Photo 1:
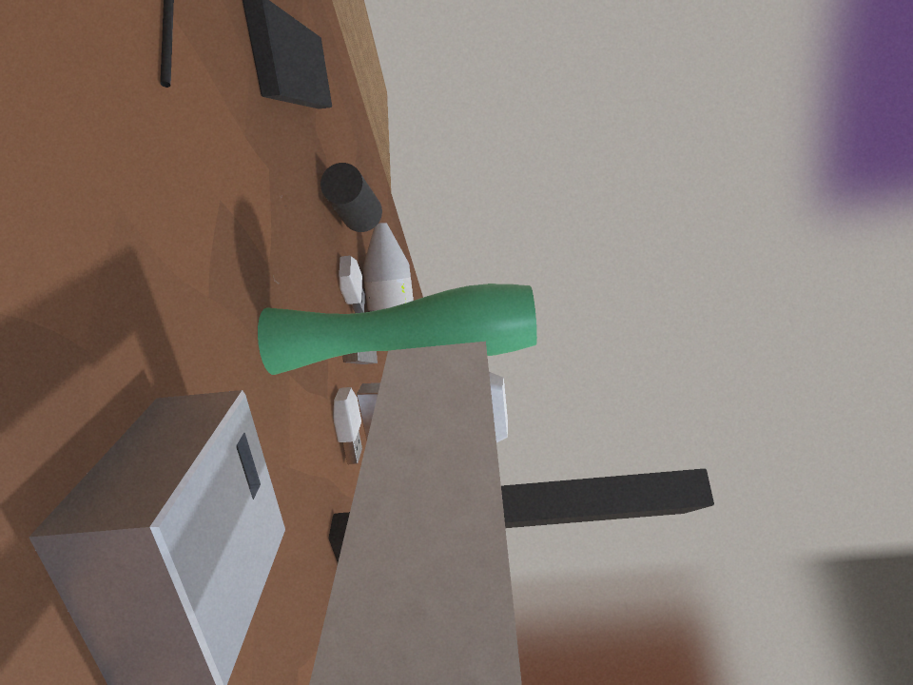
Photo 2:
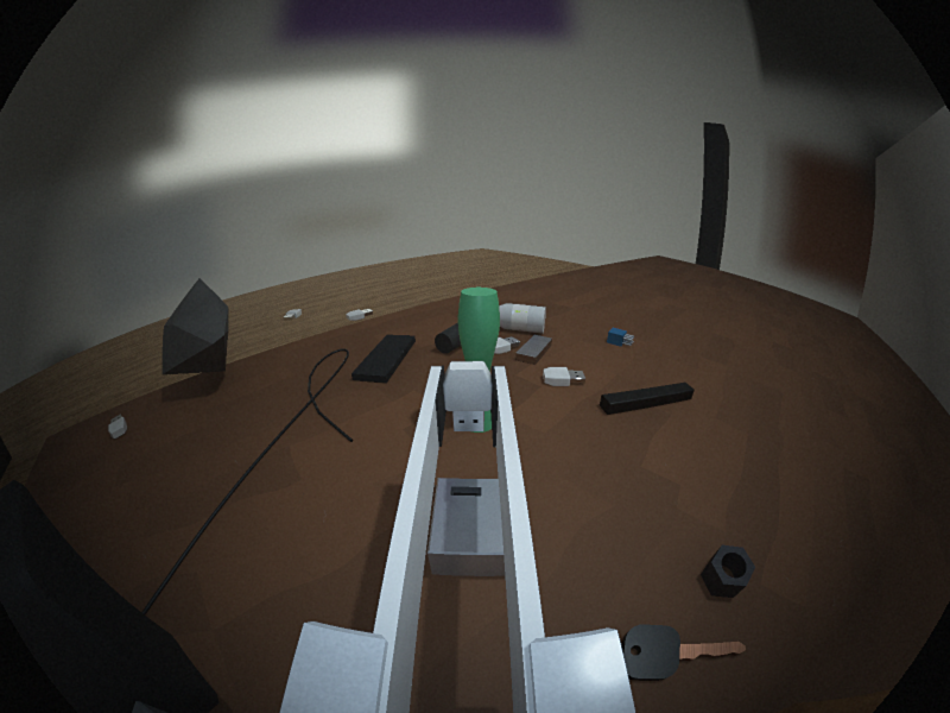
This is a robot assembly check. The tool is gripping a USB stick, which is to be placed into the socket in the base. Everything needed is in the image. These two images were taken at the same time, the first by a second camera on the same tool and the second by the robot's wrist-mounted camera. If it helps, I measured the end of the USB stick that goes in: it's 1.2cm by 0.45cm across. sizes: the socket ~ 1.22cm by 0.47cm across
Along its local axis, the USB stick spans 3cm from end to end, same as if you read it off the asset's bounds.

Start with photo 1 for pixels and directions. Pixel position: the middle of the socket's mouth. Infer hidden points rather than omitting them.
(248, 466)

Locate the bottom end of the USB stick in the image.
(363, 413)

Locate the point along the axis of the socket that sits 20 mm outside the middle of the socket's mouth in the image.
(355, 456)

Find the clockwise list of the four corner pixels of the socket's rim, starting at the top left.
(244, 431), (260, 484), (253, 500), (235, 446)

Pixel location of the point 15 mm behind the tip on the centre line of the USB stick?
(433, 410)

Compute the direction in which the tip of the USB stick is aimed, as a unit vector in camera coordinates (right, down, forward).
[-0.99, 0.06, 0.15]

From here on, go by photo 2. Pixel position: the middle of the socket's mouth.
(465, 491)

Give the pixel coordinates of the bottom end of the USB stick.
(468, 428)

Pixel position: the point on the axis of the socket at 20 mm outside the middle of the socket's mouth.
(464, 454)

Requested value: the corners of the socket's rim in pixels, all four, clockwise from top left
(450, 486), (481, 487), (481, 495), (449, 495)

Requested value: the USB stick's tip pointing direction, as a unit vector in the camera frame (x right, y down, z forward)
[0.01, 0.85, 0.53]

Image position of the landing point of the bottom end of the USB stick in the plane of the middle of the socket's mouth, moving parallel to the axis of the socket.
(469, 462)

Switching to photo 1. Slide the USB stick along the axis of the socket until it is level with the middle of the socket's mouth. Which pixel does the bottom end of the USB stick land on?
(275, 421)

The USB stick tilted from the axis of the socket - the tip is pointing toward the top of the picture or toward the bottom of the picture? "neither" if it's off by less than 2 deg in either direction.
up

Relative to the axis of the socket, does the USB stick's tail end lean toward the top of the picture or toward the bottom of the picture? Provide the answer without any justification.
down

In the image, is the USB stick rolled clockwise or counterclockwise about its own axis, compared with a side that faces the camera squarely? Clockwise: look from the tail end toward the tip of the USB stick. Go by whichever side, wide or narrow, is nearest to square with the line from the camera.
counterclockwise

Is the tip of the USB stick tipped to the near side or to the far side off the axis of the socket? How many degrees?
5 deg to the far side

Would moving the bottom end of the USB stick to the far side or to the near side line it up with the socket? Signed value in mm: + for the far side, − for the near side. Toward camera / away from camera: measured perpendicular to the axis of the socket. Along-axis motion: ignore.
-14.7

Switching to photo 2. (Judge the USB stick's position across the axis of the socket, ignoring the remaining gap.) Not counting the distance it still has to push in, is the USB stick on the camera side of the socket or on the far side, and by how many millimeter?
On the far side, 16.8 mm.

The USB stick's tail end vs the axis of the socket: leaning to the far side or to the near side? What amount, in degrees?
6 deg to the near side

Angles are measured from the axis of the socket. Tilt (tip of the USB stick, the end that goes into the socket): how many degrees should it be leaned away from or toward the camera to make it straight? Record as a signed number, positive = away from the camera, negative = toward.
-6°
